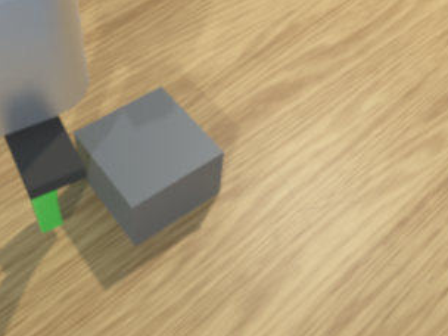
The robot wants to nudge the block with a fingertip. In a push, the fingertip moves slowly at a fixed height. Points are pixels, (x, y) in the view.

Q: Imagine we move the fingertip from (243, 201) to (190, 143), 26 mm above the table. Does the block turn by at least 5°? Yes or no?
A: Yes
